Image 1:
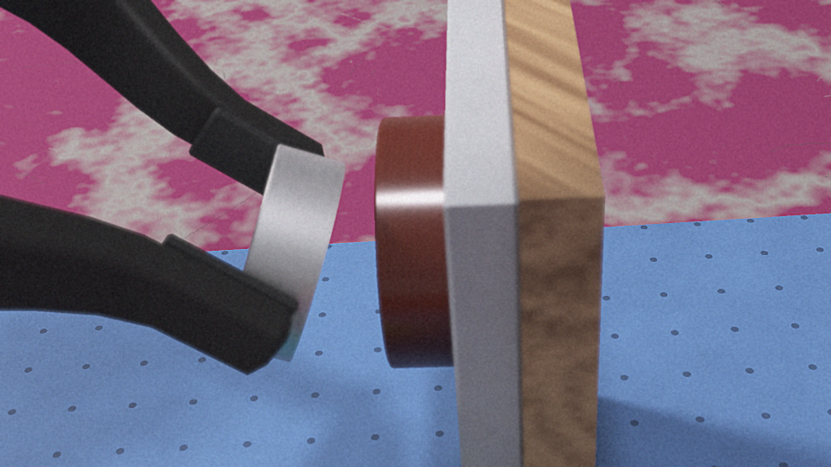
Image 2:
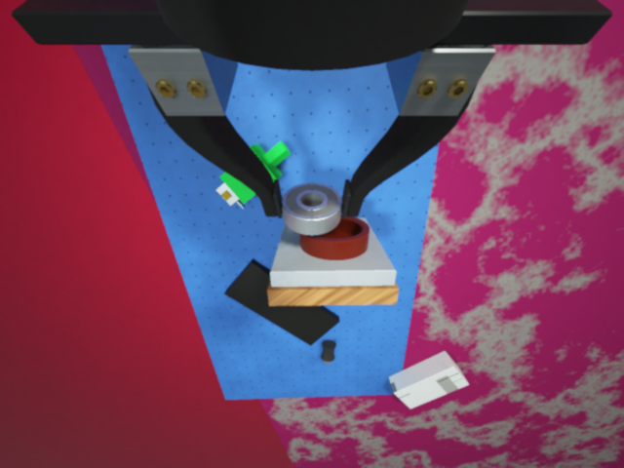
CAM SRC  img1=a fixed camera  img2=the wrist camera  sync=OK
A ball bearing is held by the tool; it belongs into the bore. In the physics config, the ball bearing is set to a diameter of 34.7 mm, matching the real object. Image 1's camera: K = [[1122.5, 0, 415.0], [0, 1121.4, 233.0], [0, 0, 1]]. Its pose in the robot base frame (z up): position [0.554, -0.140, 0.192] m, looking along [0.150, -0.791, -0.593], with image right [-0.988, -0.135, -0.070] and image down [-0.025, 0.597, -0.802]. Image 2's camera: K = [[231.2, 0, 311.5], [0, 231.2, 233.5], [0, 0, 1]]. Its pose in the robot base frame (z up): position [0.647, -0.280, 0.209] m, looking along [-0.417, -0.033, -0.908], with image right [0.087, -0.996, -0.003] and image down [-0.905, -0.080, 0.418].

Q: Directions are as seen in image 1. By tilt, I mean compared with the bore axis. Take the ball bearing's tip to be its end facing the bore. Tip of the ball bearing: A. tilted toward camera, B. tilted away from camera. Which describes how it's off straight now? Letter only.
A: B
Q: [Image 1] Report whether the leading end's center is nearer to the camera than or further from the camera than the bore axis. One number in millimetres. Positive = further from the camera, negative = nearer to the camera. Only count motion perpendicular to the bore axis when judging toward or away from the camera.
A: -15.7
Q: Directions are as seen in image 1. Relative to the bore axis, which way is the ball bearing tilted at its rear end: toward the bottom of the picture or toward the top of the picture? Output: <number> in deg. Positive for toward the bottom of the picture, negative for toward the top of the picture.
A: -17
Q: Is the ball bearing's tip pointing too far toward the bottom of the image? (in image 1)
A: Yes
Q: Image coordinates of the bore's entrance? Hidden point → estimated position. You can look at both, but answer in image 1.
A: (387, 242)
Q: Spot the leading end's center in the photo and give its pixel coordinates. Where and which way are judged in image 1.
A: (316, 261)
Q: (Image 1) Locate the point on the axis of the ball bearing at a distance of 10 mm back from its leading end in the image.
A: (258, 246)
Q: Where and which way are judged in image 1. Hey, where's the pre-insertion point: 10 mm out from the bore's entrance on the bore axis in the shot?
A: (333, 244)
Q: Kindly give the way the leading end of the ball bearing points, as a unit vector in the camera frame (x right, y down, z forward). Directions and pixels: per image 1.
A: [0.95, 0.27, 0.14]
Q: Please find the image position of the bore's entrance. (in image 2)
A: (334, 225)
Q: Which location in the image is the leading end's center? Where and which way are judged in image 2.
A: (312, 214)
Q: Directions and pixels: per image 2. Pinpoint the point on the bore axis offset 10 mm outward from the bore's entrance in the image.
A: (334, 211)
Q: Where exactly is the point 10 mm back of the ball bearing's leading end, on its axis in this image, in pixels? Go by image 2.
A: (312, 201)
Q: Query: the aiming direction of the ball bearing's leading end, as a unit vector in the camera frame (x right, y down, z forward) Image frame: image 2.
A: [0.00, 0.69, 0.72]
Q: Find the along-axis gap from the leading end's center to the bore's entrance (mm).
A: 10.7
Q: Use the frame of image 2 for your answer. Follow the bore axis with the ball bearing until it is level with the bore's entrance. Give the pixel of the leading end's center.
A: (312, 230)
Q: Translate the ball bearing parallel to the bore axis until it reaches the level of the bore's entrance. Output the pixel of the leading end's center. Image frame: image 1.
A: (379, 259)
